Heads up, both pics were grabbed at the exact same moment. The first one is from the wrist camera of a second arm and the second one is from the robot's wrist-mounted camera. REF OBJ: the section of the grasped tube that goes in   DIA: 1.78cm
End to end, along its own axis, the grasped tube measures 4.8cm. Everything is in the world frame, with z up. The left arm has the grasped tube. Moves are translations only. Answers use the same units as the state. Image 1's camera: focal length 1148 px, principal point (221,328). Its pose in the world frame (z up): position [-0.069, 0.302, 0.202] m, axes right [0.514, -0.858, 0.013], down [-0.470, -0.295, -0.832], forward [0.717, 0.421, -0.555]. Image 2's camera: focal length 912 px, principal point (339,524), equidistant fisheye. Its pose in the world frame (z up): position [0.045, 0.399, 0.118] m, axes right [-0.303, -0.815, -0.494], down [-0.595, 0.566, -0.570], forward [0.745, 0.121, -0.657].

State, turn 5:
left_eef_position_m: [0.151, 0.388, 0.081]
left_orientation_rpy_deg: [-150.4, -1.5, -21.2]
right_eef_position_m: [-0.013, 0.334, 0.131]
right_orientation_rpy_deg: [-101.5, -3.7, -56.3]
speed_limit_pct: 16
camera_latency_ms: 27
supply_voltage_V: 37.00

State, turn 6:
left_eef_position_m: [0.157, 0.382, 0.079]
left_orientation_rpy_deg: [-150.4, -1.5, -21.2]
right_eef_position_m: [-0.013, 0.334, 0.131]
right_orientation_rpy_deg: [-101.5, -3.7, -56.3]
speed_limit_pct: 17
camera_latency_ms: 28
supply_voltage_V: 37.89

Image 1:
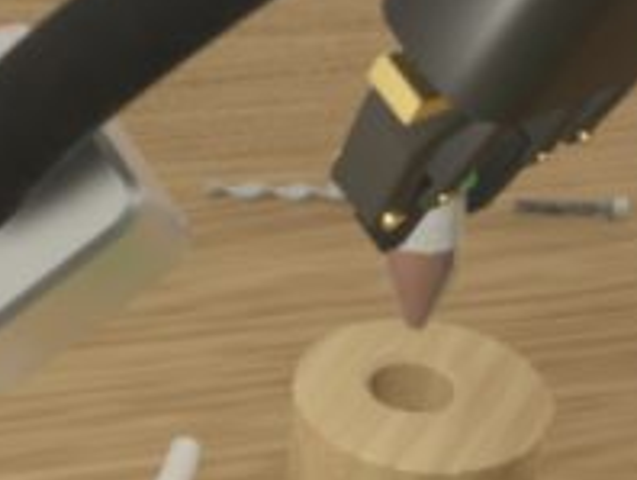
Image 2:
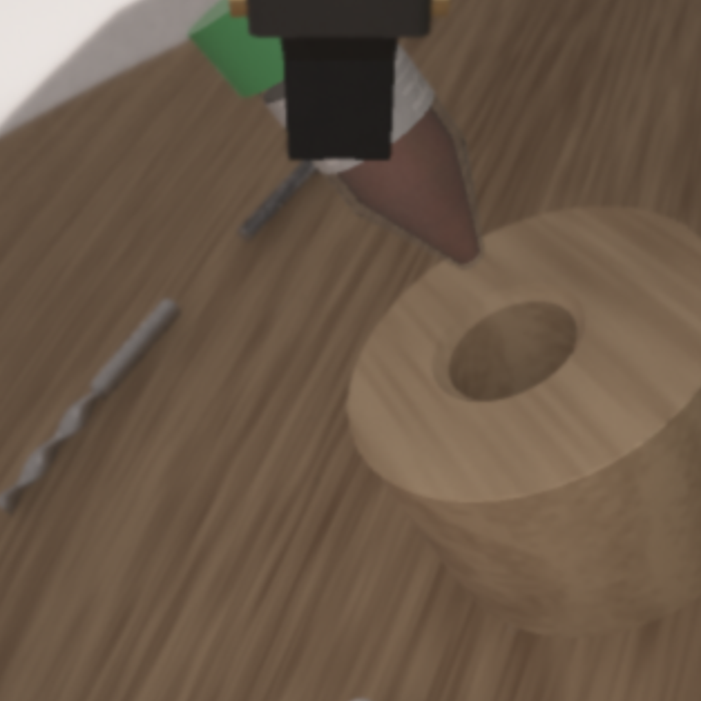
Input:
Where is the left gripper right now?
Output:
[0.157, 0.382, 0.079]
